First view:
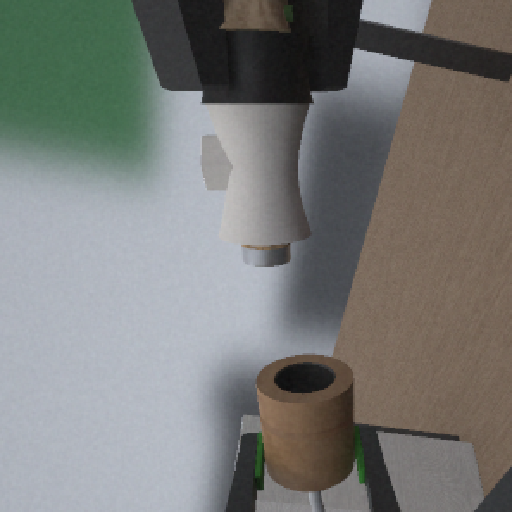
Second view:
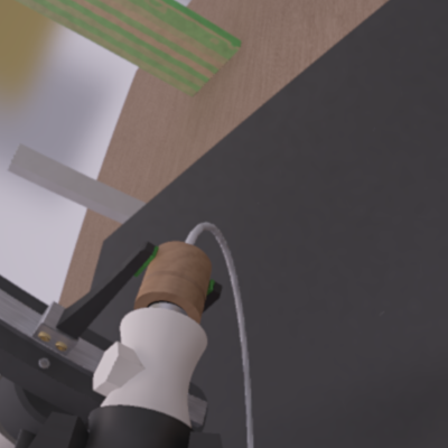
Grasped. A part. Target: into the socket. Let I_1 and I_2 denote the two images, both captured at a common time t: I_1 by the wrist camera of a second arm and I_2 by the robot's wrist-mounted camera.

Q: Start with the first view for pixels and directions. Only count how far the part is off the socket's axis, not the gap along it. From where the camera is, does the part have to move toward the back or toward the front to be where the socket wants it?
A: front

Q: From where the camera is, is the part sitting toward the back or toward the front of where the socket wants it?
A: back

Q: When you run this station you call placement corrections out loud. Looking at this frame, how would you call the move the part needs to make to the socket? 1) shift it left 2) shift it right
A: 2

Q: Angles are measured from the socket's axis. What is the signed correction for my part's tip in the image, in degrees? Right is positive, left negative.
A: 2°

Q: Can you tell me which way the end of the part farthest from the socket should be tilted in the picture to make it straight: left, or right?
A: Left

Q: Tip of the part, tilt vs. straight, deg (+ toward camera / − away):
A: 2°

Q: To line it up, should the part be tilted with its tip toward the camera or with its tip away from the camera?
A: Tilt it 2° with its tip away from the camera.

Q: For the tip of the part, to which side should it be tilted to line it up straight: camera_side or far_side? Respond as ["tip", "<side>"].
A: ["tip", "far_side"]
